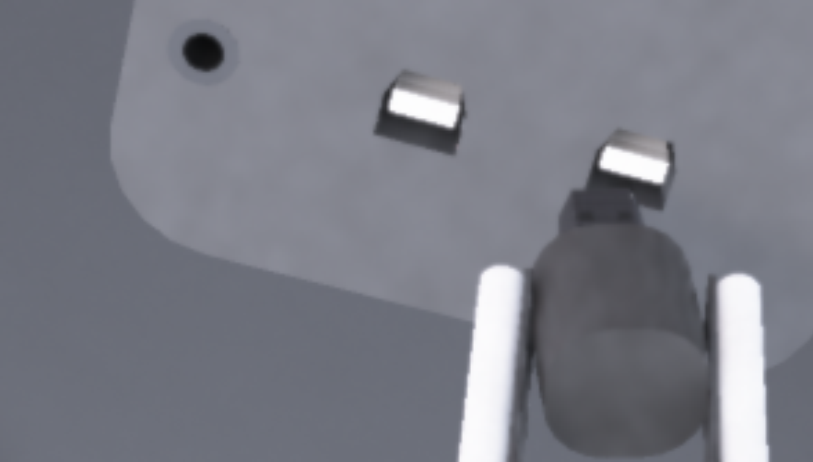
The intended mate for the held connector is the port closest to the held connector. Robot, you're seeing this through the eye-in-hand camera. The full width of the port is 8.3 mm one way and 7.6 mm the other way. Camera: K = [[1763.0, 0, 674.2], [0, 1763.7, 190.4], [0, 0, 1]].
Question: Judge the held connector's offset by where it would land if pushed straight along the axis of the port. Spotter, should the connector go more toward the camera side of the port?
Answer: Yes
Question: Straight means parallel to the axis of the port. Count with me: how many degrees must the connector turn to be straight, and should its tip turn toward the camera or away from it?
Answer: 2 degrees, away from the camera.
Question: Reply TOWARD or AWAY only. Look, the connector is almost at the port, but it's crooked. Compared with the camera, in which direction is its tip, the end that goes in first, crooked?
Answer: TOWARD
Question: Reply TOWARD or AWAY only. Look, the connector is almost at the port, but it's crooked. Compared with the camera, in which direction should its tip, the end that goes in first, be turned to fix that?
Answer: AWAY
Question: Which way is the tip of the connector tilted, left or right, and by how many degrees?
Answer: Left, 5 degrees
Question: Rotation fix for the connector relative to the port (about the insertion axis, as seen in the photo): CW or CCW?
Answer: CW
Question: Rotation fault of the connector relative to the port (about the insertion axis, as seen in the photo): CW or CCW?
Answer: CCW
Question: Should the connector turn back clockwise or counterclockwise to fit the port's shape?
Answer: clockwise
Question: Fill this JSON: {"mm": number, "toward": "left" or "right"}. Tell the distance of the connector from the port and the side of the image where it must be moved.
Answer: {"mm": 3.3, "toward": "right"}
